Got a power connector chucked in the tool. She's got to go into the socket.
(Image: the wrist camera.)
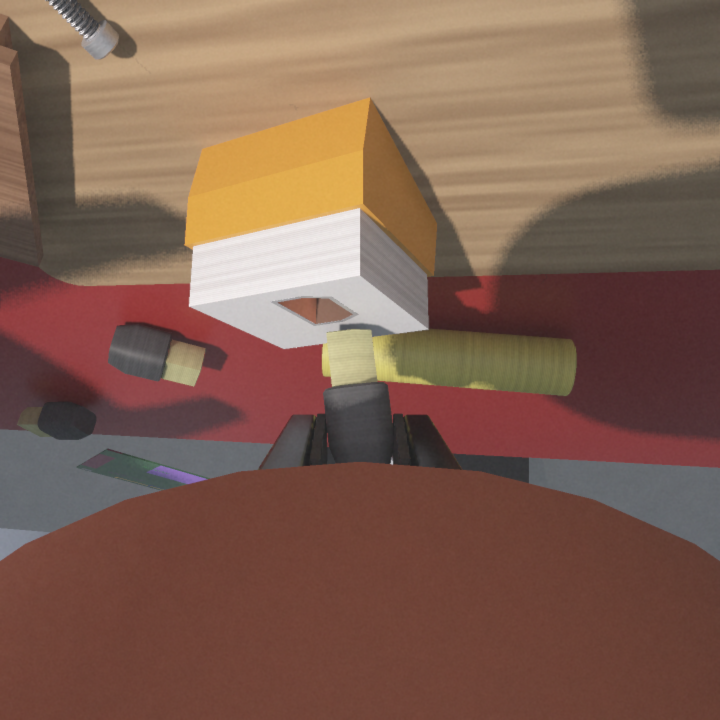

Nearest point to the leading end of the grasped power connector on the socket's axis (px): [318, 319]
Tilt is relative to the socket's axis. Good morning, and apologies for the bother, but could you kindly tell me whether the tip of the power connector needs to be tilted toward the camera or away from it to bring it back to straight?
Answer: Away
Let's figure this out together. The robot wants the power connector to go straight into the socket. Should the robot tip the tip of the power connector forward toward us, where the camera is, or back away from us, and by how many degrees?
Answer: Back away from us, 3.4 degrees.
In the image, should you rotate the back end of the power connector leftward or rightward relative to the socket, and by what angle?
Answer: Leftward, 6.8°
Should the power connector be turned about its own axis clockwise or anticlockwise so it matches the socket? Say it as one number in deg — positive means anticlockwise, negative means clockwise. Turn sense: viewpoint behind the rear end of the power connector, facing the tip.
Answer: 25.7
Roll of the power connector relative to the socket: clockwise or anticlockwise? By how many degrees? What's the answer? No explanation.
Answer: Clockwise, 25.7 degrees
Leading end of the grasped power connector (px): [349, 337]
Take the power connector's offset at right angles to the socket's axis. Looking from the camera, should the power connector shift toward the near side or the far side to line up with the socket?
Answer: Near side
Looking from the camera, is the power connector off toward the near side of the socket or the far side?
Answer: Far side
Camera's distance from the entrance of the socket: 13.2 cm
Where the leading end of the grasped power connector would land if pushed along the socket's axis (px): [349, 328]
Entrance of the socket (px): [319, 310]
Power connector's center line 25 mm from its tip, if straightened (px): [348, 450]
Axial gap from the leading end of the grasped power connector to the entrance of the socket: 2.1 mm
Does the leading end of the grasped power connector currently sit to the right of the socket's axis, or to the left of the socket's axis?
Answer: Right
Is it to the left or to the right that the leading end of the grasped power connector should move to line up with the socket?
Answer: Left
